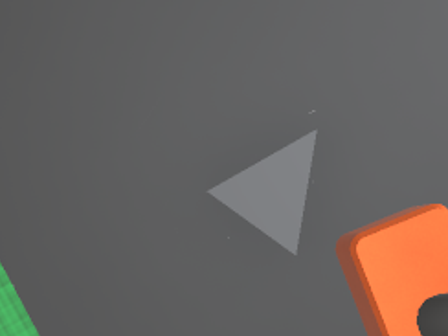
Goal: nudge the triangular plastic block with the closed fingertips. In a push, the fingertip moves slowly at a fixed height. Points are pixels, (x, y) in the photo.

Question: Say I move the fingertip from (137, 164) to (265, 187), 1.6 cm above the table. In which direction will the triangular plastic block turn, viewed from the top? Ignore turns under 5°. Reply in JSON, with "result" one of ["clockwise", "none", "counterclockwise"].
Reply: {"result": "counterclockwise"}
